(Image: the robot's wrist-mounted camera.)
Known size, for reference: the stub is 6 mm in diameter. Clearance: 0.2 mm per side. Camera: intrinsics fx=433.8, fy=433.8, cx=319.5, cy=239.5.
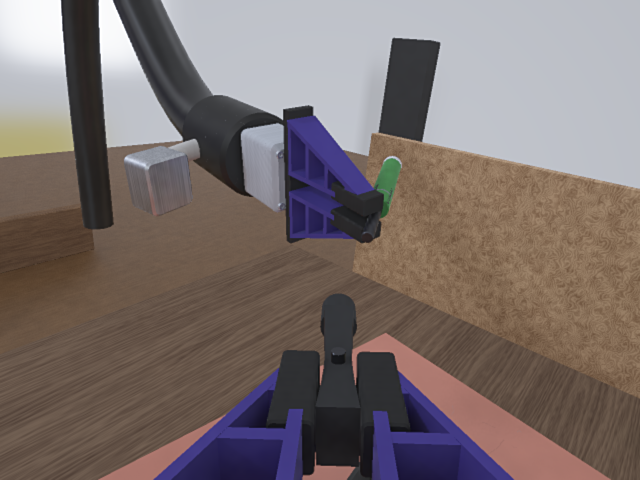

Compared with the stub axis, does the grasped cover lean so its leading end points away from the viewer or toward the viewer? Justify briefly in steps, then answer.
Leading end at [338, 308]
50 mm back along its center line: [337, 398]
If it were straight, that would be at [298, 420]
The difference has a component of 29.2 px toward the viewer
At about 2.71 px/mm, that's 29.2 / 2.71 = 10.8 mm
Its tail end leans asin(10.8 / 50) = 12° that way, so its leading end points away from the viewer
Answer: Away

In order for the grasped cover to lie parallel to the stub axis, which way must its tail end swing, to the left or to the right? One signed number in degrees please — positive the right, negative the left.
-9

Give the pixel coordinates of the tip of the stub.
[367, 237]

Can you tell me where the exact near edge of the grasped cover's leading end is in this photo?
[343, 293]

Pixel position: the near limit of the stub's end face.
[368, 233]

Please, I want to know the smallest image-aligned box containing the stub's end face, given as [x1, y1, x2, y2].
[361, 233, 372, 242]

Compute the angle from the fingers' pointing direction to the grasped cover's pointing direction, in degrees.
0 deg

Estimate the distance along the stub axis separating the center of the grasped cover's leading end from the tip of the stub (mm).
58.3 mm

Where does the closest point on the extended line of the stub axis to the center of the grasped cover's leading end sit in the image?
[342, 309]

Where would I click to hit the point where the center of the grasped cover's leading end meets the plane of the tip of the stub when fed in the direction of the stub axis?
[364, 237]
